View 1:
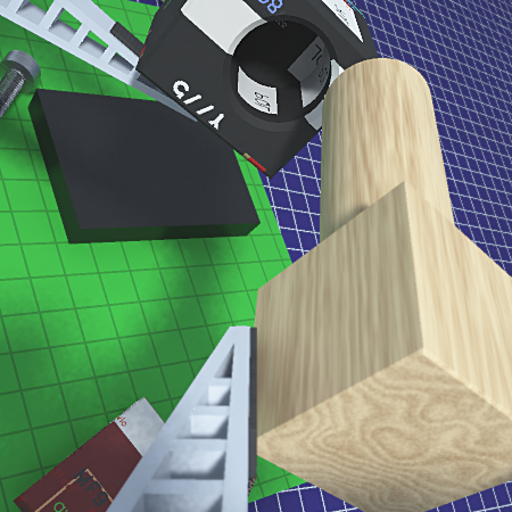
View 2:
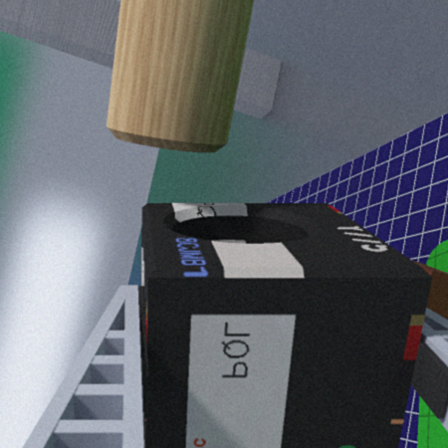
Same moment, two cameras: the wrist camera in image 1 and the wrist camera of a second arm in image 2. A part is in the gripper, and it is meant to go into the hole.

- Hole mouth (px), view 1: [280, 76]
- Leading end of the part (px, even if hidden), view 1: [375, 106]
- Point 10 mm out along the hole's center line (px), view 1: [281, 92]
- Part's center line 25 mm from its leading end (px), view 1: [380, 166]
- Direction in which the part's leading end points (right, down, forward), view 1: [0.08, -0.76, 0.65]
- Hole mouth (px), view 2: [239, 222]
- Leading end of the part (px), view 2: [165, 144]
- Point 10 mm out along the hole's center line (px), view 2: [243, 169]
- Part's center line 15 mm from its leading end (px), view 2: [176, 69]
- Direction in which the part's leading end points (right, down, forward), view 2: [-0.13, 0.93, 0.34]
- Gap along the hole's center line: 13 mm
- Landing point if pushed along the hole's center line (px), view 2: [164, 201]
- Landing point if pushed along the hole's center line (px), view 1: [369, 85]
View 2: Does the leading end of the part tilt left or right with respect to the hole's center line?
Left
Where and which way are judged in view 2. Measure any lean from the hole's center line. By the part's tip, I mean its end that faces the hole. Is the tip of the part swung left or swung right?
It's swung left.
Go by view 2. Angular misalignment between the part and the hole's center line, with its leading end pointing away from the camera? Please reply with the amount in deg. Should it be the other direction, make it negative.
-2
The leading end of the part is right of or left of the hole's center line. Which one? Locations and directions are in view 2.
Left
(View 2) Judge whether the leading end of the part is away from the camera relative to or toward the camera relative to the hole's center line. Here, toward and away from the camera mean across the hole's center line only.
Away
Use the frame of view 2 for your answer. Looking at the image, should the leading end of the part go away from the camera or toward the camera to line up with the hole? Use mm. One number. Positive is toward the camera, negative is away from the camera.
17
